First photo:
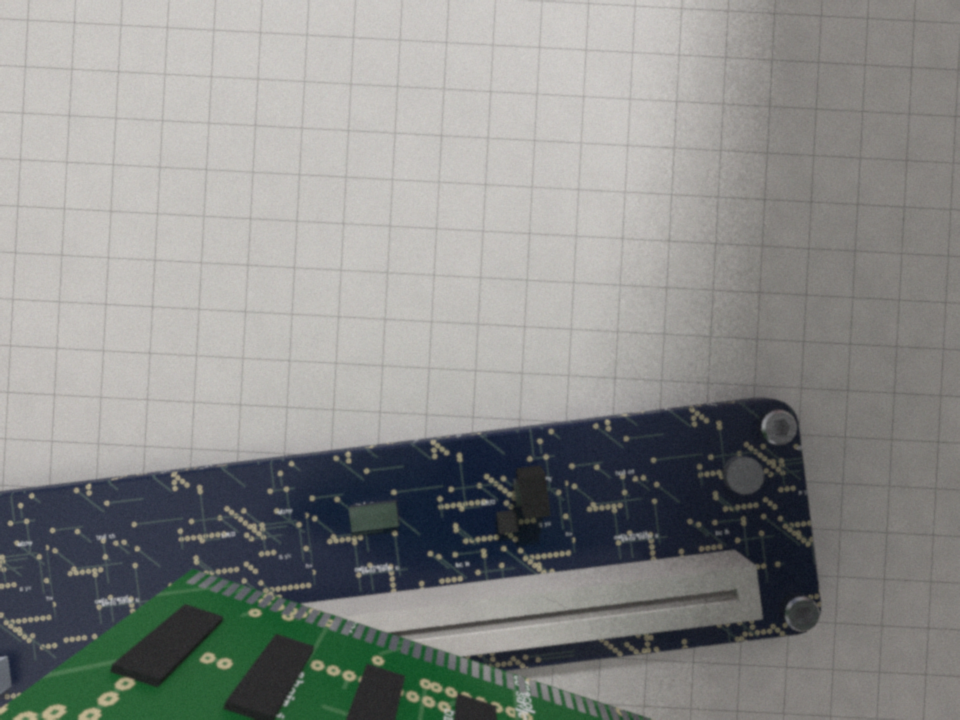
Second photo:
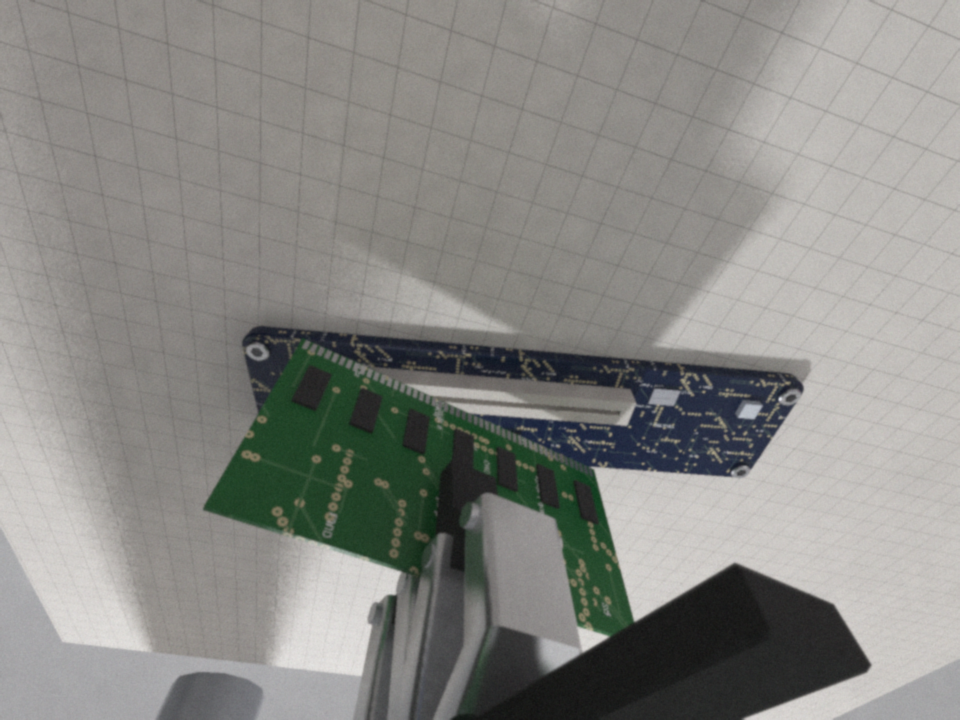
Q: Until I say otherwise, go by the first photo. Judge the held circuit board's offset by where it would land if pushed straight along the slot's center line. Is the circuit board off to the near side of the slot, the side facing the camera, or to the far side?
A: far

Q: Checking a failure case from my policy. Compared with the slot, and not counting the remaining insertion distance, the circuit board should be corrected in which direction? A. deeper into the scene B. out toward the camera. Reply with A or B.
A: B

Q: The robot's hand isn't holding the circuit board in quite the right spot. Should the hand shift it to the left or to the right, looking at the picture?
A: It should shift it to the left.

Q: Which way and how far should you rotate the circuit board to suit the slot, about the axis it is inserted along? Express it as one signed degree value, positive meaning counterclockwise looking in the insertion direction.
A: +25°

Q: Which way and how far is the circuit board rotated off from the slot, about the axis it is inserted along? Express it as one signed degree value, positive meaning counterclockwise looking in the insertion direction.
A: -25°

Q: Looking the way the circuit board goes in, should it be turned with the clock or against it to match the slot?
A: Against it
